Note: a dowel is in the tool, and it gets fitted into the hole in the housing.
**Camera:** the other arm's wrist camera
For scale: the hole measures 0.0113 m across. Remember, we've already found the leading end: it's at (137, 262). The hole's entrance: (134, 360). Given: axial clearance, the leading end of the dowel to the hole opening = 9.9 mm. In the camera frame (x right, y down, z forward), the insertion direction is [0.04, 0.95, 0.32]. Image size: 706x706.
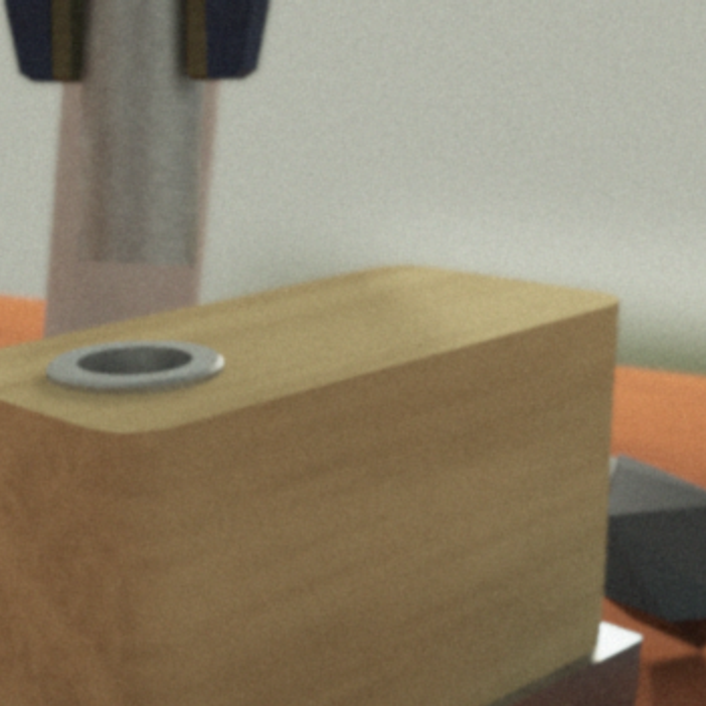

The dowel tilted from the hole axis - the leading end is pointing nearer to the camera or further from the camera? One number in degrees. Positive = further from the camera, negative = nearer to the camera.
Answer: -9
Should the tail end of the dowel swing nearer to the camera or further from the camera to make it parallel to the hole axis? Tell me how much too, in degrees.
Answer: 9 degrees nearer
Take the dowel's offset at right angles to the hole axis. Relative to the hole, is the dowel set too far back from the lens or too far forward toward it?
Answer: Too far forward toward the lens, 2.9 mm.
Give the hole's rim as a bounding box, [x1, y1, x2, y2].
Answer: [76, 346, 193, 375]
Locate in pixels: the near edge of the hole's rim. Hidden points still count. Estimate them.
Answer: (135, 374)
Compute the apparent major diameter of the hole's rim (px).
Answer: 117
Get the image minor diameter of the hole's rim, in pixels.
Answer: 28
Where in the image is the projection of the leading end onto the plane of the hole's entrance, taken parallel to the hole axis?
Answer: (142, 367)
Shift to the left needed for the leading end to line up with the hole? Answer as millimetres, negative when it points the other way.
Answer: 0.7
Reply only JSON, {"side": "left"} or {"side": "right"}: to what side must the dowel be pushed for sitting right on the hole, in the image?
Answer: {"side": "left"}
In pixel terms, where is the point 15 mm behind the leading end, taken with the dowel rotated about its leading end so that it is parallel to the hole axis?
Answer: (128, 94)
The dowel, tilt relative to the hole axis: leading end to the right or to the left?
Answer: left
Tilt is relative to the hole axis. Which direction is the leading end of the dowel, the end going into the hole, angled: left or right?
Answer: left
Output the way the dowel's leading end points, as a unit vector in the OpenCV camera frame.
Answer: [-0.04, 0.99, 0.16]
